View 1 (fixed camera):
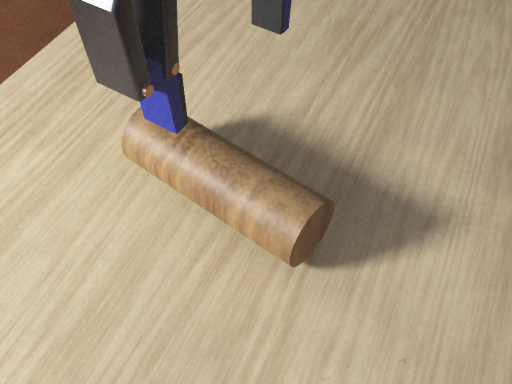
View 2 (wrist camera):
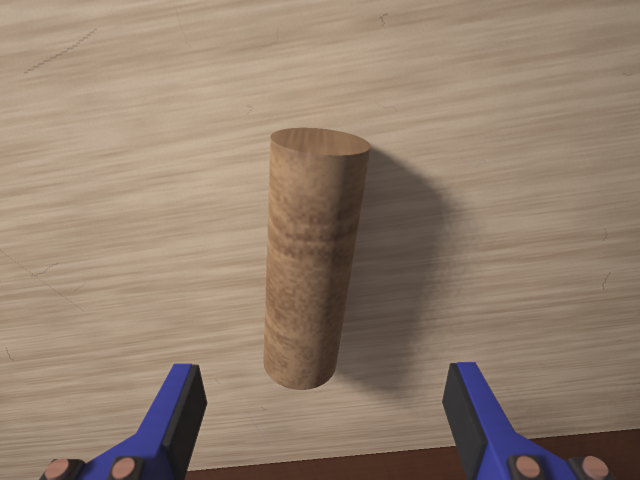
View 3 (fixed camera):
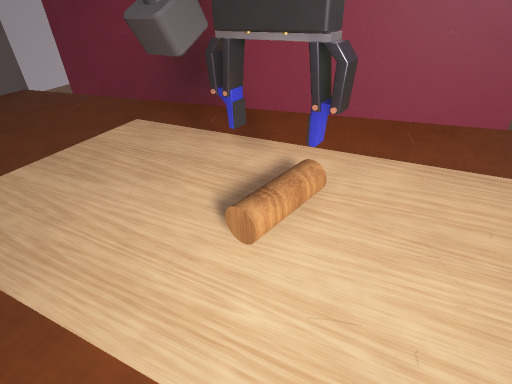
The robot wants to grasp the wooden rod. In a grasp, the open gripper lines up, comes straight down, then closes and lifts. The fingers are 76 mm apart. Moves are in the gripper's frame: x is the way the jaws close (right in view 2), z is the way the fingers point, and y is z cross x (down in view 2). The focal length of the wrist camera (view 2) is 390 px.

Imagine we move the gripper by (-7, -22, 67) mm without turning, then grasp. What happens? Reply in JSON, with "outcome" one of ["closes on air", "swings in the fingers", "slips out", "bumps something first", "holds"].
{"outcome": "holds"}

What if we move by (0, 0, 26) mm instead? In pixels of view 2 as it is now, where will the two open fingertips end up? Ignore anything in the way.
(222, 328) and (426, 326)

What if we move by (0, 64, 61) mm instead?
(252, 375) and (395, 374)
